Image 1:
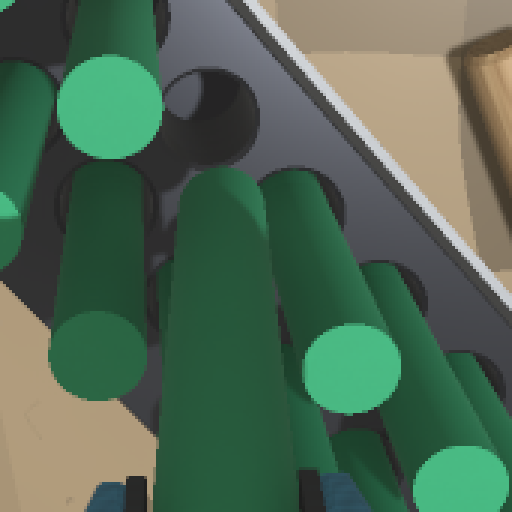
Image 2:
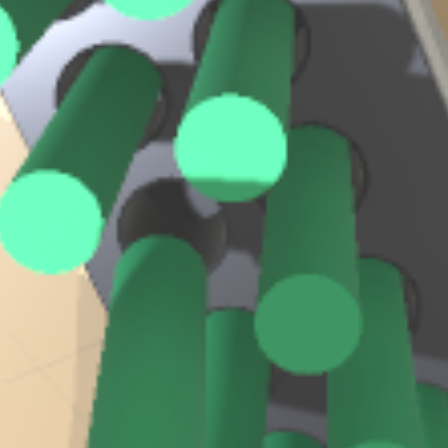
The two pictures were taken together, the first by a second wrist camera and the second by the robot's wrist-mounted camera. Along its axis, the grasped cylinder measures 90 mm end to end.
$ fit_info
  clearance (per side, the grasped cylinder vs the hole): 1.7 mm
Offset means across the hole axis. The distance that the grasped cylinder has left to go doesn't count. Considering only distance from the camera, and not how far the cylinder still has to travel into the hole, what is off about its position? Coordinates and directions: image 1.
It is too far from the camera
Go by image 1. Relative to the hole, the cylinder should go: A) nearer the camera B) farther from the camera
A
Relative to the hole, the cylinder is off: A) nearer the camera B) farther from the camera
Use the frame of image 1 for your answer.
B
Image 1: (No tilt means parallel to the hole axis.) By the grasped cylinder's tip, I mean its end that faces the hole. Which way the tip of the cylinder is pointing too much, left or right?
It points too much to the right.
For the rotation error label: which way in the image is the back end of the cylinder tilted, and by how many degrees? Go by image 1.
Left, 3°
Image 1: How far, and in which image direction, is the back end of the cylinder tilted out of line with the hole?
3° to the left
